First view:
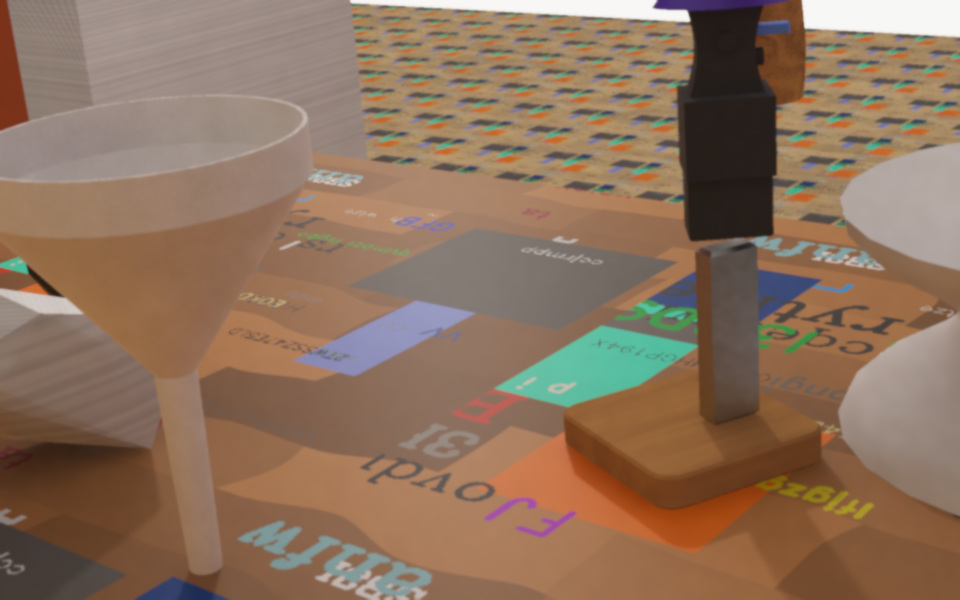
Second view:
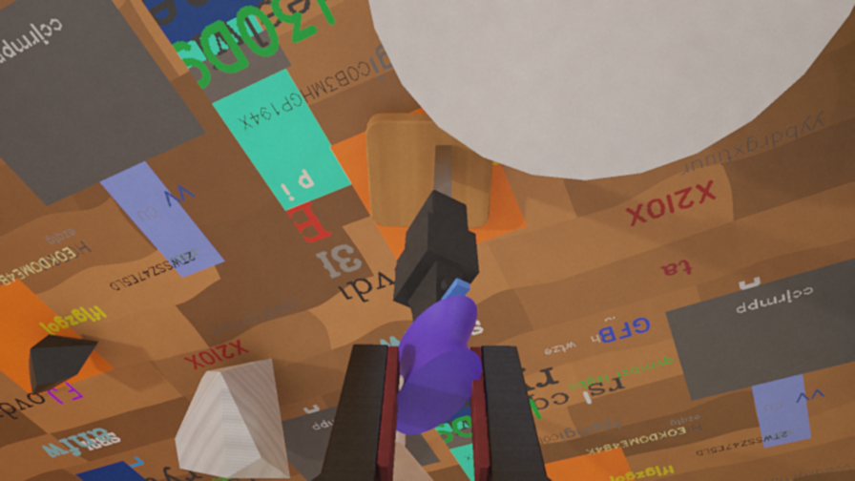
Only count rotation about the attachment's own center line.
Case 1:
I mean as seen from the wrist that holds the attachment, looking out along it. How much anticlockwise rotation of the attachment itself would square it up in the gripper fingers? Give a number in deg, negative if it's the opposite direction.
28.4

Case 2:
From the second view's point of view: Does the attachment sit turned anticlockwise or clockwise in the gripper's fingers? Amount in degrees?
28.4 degrees clockwise

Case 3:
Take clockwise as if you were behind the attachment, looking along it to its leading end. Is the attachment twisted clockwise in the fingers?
Yes

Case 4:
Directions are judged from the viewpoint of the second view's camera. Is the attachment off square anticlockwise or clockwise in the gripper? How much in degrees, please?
28.4 degrees clockwise
